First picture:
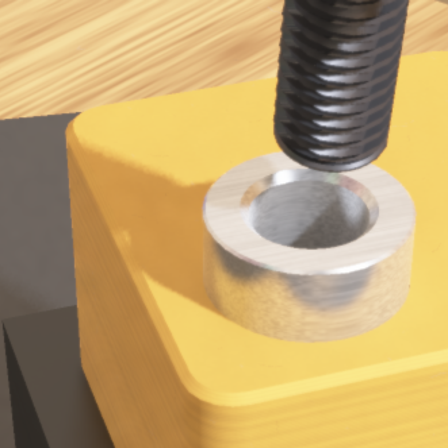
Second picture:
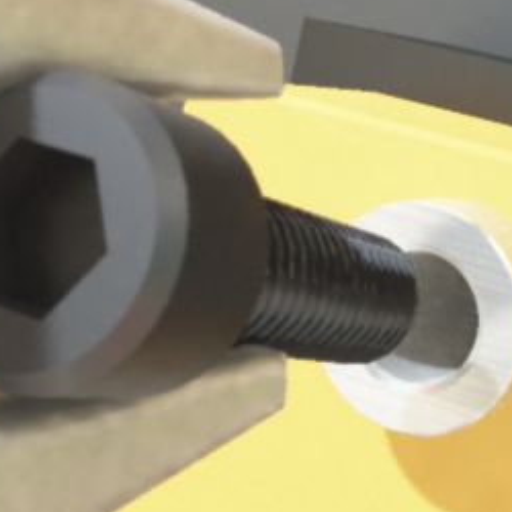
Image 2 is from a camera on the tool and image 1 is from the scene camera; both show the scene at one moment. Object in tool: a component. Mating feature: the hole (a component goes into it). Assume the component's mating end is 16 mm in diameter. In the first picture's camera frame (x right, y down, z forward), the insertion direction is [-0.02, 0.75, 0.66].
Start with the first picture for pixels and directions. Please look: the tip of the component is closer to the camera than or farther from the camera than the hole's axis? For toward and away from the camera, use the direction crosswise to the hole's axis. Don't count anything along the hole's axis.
closer
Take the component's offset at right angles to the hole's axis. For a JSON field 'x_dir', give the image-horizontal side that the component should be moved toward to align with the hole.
left
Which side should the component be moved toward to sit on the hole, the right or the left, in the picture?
left
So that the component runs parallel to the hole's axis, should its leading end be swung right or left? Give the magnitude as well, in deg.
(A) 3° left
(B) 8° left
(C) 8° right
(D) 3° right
D
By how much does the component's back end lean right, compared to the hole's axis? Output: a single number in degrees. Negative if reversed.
3
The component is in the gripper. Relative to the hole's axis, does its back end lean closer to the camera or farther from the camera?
closer
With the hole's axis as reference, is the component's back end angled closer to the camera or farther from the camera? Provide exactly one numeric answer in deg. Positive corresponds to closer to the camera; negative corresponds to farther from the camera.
11
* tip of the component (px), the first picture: [330, 134]
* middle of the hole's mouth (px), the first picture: [309, 207]
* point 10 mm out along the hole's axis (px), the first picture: [311, 148]
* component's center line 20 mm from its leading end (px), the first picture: [343, 17]
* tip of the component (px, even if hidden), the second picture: [361, 298]
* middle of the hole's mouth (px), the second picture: [413, 318]
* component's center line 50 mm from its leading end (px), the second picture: [135, 249]
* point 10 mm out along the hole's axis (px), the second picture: [378, 327]
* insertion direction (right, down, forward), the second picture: [0.41, 0.02, 0.91]
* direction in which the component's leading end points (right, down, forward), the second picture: [0.34, 0.20, 0.92]
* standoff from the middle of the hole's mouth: 14 mm
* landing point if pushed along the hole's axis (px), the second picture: [412, 287]
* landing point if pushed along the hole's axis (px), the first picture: [325, 221]
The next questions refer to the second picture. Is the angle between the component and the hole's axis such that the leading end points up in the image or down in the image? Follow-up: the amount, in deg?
down, 9°
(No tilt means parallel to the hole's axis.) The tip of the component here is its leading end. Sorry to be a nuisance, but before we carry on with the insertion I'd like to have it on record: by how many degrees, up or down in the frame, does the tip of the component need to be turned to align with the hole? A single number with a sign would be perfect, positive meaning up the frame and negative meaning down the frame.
+9°
